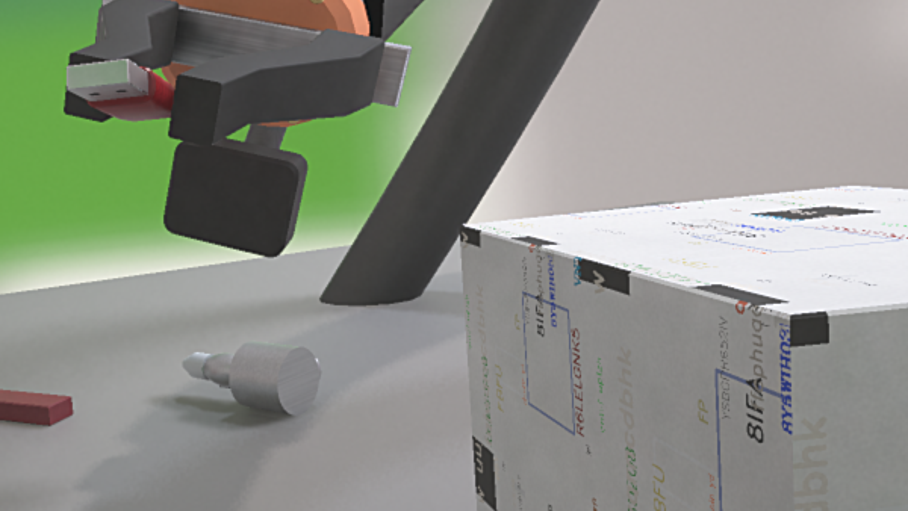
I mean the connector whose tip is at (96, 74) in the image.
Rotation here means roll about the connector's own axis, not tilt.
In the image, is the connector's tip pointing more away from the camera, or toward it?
Toward

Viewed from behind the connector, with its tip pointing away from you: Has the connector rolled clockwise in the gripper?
Yes

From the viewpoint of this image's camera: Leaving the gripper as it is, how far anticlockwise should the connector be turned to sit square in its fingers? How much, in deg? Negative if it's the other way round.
-17
